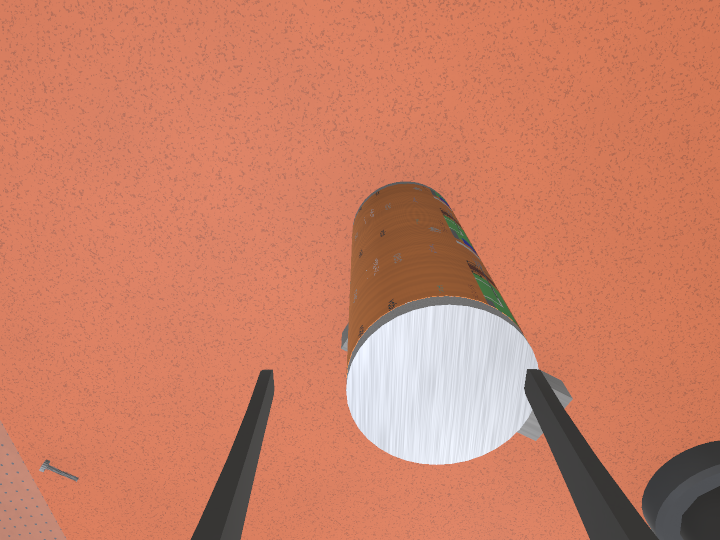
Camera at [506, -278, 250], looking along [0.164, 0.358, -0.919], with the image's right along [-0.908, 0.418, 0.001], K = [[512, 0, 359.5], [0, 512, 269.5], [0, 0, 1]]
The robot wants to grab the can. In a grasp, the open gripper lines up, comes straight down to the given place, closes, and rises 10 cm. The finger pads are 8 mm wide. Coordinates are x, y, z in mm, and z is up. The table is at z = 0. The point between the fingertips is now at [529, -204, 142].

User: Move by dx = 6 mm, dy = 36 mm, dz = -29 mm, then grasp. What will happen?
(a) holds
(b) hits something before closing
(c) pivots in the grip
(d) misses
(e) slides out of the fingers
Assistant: e

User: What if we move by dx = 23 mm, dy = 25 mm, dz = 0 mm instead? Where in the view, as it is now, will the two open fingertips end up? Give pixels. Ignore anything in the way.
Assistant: [244, 476] and [474, 476]

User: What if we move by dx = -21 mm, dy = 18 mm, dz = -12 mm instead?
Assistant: [377, 376] and [605, 375]

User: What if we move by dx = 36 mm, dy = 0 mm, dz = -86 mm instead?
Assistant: [229, 288] and [381, 288]

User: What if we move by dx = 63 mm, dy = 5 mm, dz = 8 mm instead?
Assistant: [66, 494] and [309, 493]

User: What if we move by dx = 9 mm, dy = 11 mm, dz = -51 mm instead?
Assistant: [287, 326] and [466, 326]
